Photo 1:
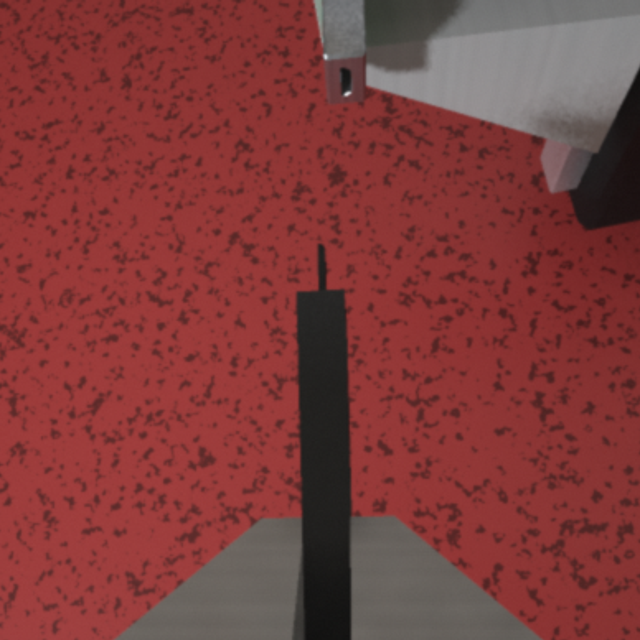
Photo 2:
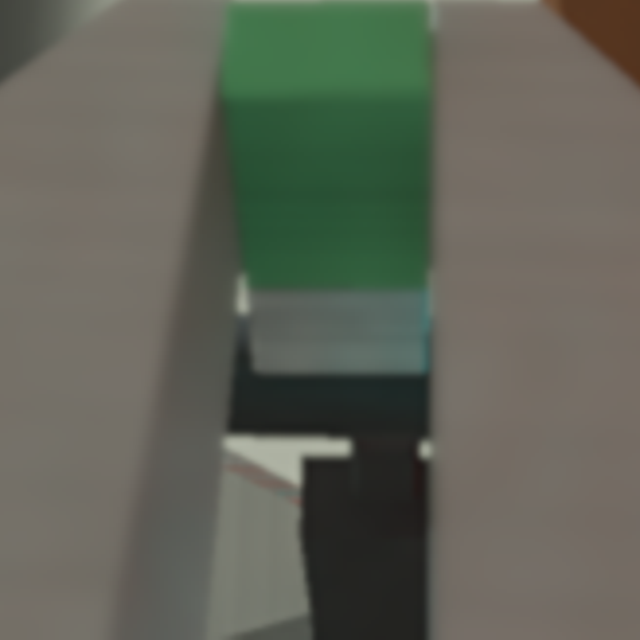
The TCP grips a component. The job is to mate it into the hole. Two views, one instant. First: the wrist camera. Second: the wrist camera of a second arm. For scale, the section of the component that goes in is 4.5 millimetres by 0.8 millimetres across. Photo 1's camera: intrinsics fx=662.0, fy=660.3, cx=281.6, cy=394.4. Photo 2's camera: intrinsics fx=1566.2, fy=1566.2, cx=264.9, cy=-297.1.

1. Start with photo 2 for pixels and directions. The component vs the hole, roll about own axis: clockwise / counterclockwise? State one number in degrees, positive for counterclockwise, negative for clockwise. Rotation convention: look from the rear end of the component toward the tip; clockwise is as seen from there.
0
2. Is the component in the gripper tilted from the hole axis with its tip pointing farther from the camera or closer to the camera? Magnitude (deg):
0 degrees
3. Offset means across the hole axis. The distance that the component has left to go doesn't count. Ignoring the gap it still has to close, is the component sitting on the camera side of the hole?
No
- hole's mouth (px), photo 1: [346, 81]
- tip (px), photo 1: [321, 251]
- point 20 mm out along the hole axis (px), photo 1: [351, 227]
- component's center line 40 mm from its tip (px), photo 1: [330, 597]
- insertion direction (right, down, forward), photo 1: [-0.01, -0.97, 0.24]
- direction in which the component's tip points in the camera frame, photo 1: [-0.01, -0.97, 0.25]
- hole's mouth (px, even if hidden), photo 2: [340, 328]
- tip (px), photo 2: [385, 445]
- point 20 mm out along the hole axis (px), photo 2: [347, 494]
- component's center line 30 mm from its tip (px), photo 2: [386, 625]
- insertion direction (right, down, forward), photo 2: [-0.05, -0.76, -0.65]
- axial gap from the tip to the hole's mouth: 0.022 m
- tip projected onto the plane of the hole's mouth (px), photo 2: [384, 263]
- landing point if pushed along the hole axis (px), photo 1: [317, 97]
